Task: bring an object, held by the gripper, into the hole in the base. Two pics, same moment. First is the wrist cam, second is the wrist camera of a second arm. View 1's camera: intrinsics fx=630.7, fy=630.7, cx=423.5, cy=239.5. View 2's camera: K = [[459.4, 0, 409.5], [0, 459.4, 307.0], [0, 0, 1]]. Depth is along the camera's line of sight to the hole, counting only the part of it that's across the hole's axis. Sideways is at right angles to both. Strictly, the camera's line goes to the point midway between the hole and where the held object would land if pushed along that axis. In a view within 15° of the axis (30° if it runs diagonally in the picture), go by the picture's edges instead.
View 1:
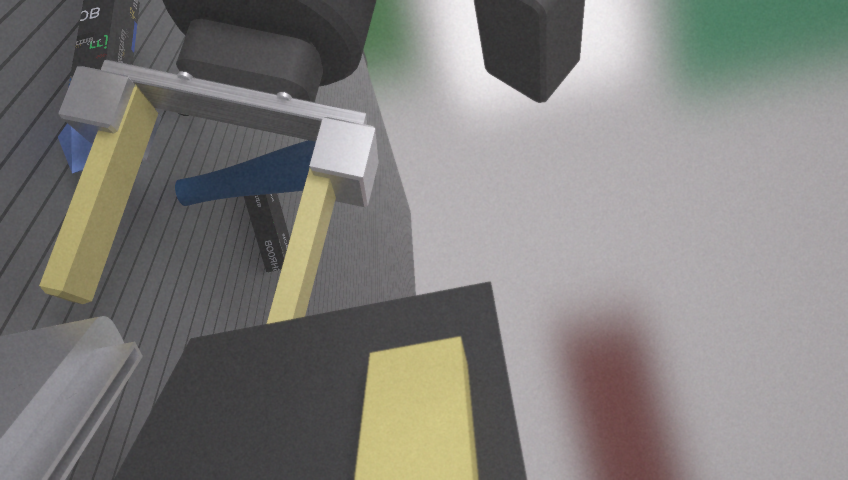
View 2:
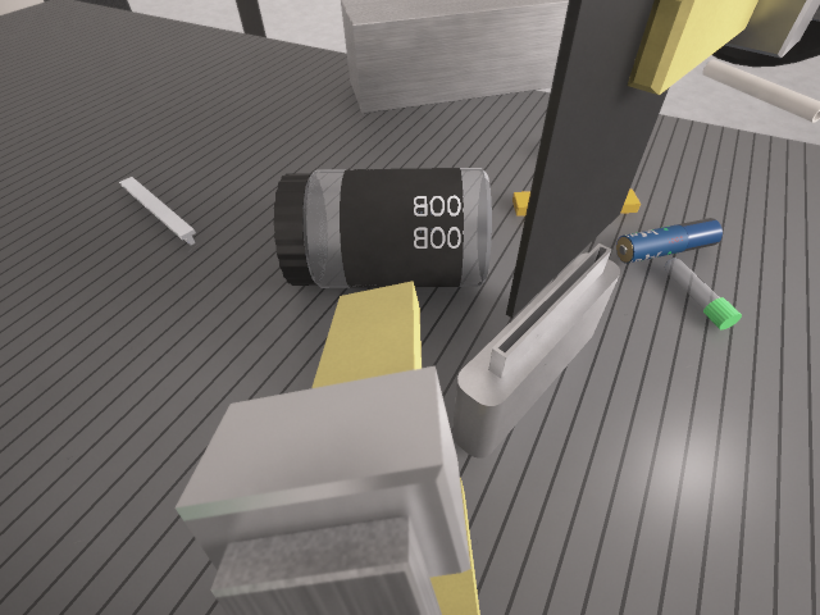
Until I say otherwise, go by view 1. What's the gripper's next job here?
It's lined up and straight, so guide it straight in.
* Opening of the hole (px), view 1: (79, 439)
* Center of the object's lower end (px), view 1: (145, 428)
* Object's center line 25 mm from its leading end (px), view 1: (253, 408)
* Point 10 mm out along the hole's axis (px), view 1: (121, 432)
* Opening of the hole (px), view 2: (557, 294)
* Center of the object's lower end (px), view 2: (568, 260)
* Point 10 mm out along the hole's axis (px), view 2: (564, 272)
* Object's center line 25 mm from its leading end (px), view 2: (590, 191)
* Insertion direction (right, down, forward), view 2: [0.02, 0.66, 0.75]
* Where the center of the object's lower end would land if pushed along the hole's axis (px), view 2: (557, 294)
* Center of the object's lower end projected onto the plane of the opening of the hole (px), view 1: (79, 439)
